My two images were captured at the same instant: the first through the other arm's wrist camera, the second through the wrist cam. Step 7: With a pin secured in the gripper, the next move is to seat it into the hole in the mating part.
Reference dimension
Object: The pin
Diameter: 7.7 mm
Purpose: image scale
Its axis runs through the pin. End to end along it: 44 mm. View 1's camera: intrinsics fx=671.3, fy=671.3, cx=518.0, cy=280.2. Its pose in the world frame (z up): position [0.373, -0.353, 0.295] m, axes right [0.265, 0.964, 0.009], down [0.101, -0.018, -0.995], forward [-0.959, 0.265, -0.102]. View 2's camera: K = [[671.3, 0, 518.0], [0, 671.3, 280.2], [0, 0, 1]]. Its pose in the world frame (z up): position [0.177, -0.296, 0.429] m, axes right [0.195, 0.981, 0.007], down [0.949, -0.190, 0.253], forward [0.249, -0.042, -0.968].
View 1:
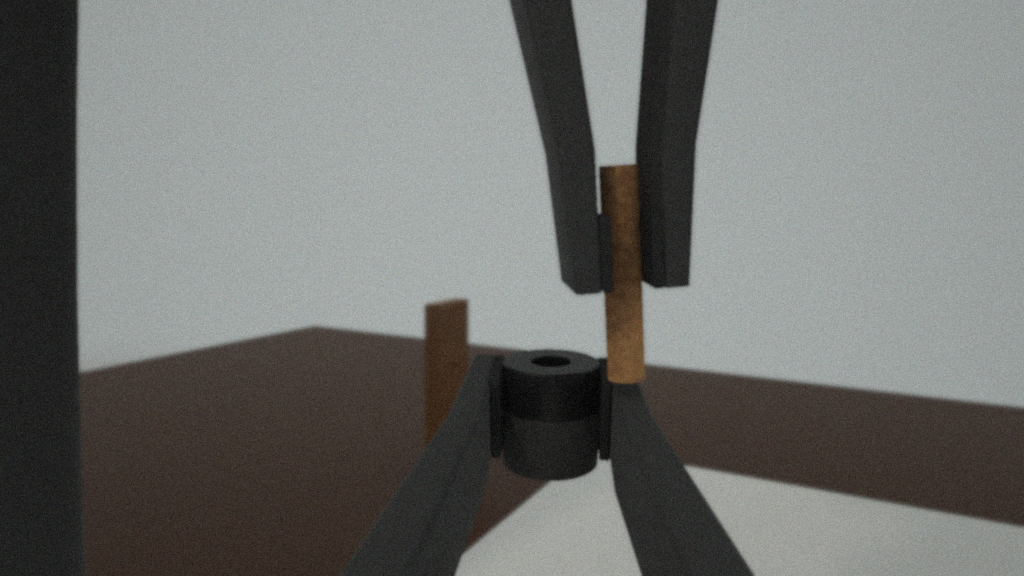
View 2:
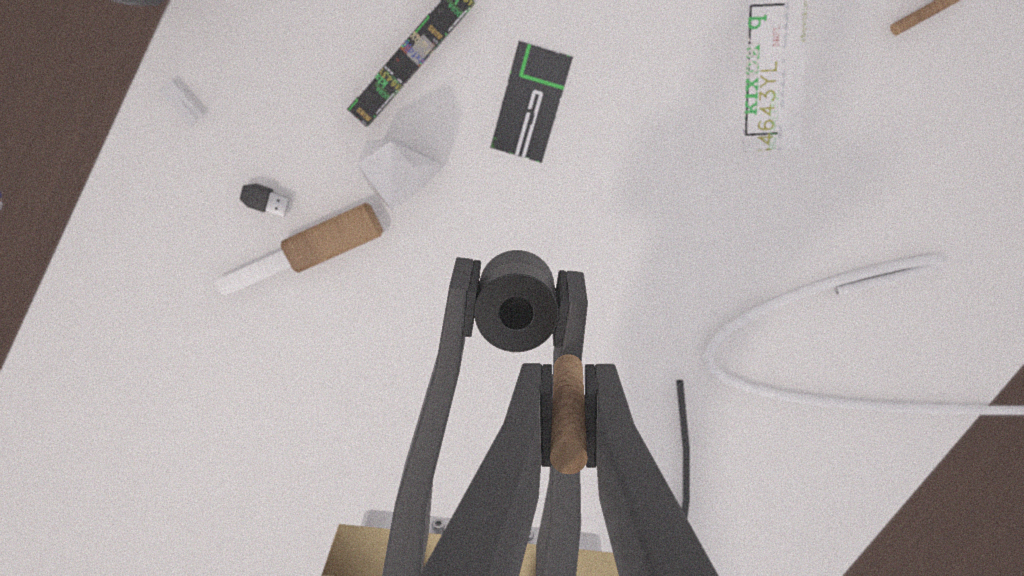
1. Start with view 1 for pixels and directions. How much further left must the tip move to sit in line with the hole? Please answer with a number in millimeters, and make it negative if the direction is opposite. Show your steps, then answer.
Tip at (626, 377), hole at (551, 361)
Gap along the axis ≈ 0.4 mm
Pushed straight in, it lands at (626, 379)
Its miss has a component of 75.5 px right
Scale that way ≈ 4.6 px/mm
Offset = 75.5 / 4.6 = 16.4 mm
Answer: 16.4

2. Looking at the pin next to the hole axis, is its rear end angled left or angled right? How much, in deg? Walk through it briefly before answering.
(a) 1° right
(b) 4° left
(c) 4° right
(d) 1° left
Tip at (626, 377)
30 mm back along its center line: (620, 234)
If it were straight, that would be at (630, 233)
The difference has a component of 9.7 px left
At about 5.03 px/mm, that's 9.7 / 5.03 = 1.9 mm
Its rear end leans asin(1.9 / 30) = 4° that way, so its tip points right
Answer: b

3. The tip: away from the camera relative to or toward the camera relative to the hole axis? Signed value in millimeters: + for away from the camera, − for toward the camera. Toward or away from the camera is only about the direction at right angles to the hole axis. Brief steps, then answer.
View 1: tip at (626, 377), hole at (551, 361)
View 2: tip at (568, 367), hole at (516, 314)
Let g be the gap along the axis, d the offset away from view 1's camera, and s the offset to the right in view 1
s ≈ 16.4 mm
In view 1 it looks -3.2 mm out along the axis: 0.96 g + 0.27 d - 0.01 s = -3.2
In view 2 it looks 14.1 mm out along the axis: 0.35 g - 0.93 d + 0.15 s = 14.1
Solving: g = 0.3 mm, d = -12.4 mm
Answer: -12.4

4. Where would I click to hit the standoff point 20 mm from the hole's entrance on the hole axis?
(551, 274)

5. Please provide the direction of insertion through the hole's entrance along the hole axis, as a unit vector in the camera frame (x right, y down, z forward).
[0.00, 0.99, 0.15]

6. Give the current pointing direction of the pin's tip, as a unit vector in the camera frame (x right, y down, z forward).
[0.06, 0.98, 0.16]

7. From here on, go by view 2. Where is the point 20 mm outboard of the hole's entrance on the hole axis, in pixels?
(515, 344)

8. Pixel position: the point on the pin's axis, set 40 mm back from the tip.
(568, 448)

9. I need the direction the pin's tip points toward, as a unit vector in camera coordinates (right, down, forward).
[0.07, -0.31, 0.95]

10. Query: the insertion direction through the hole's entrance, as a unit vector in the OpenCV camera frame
[0.00, -0.30, 0.95]

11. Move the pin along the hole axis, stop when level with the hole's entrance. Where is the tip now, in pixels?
(568, 366)

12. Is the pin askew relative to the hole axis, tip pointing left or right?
Right

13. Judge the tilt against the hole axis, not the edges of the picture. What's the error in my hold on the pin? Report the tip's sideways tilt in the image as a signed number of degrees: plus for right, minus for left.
4°
